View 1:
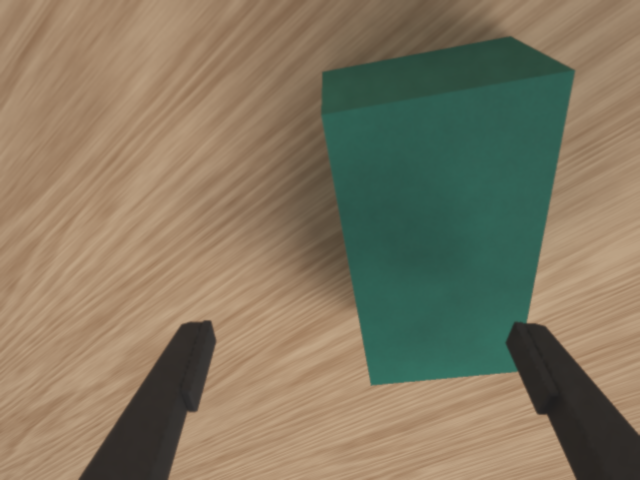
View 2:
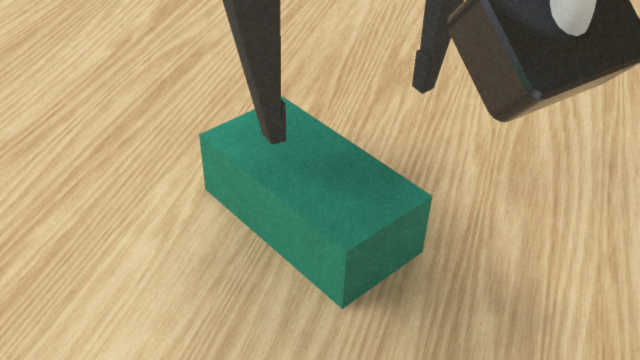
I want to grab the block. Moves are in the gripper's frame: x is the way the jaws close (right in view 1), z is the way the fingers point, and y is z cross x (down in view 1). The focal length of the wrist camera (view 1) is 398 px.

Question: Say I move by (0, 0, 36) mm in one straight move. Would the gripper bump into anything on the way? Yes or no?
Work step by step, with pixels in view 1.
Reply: Path of the gripper's tip: (360, 330) to (353, 250)
Height above the table: 59 mm to 23 mm
After 20 mm, a finger hits the block at (489, 291).
Answer: Yes

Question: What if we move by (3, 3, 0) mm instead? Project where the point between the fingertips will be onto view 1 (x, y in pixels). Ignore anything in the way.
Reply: (371, 338)

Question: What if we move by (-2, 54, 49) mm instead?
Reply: (343, 323)

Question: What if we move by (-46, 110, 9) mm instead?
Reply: (246, 471)

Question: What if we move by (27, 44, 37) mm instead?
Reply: (413, 332)

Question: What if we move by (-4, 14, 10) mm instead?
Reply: (342, 334)

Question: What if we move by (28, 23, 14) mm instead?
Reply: (436, 343)
